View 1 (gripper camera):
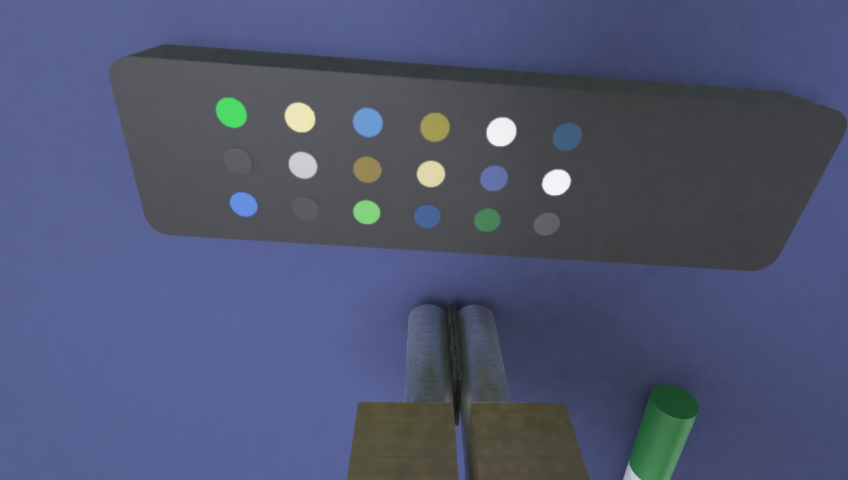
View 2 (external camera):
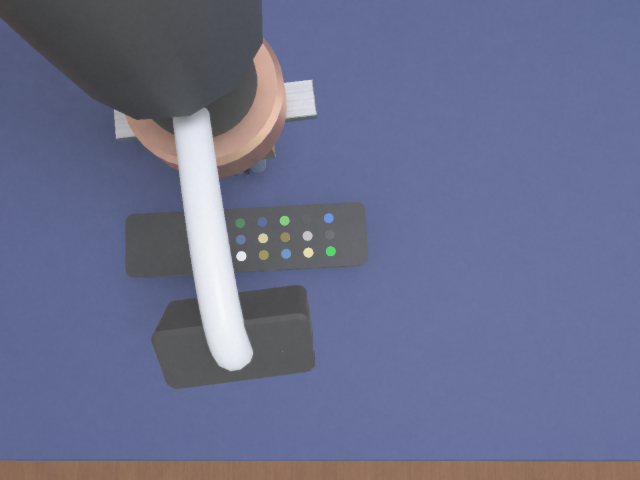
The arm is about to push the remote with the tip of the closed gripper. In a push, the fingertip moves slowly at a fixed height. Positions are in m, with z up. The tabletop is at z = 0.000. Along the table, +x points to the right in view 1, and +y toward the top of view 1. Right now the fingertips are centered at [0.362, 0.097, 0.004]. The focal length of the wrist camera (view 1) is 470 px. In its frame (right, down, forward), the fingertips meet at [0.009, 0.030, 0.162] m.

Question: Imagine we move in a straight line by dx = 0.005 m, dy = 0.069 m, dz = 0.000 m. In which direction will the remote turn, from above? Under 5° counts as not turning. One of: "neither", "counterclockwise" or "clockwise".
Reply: neither

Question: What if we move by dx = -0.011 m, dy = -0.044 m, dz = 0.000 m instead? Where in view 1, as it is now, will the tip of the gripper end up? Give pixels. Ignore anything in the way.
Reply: [418, 412]

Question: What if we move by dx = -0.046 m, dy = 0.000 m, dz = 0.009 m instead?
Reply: [312, 343]
